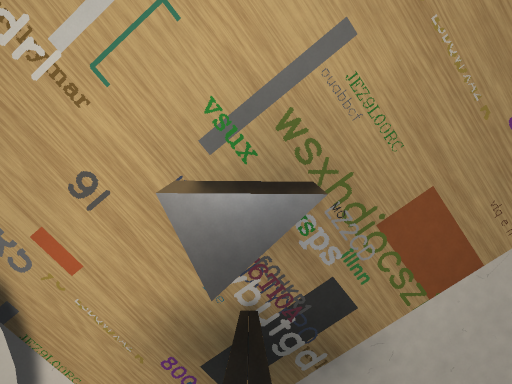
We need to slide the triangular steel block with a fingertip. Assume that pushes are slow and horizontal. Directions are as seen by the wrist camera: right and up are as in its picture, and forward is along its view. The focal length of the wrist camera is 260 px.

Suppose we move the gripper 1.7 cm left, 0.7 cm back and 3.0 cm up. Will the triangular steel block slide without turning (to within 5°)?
No

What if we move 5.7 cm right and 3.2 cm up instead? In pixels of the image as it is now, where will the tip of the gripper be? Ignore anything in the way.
[357, 252]

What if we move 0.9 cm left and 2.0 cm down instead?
[231, 351]

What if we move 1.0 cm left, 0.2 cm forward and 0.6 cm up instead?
[230, 300]
